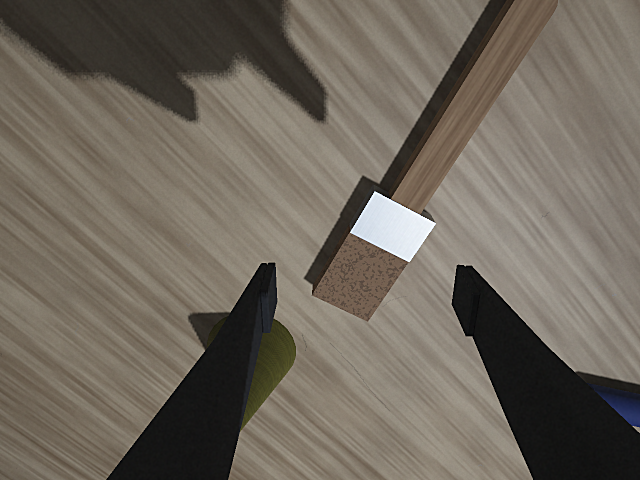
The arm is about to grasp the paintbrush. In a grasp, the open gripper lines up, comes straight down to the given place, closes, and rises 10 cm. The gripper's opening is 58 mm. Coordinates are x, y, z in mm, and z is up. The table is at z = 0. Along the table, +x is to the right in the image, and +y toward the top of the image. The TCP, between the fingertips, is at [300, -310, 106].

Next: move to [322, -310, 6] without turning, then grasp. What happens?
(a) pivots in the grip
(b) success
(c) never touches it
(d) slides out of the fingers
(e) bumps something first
b

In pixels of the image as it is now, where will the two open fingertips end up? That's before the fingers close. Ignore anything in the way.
[341, 190] and [451, 191]

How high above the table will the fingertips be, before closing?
6 mm

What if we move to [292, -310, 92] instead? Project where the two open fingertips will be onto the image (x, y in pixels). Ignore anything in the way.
[260, 263] and [422, 265]

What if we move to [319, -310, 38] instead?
[335, 212] and [460, 213]

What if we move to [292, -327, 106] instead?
[256, 323] and [426, 325]
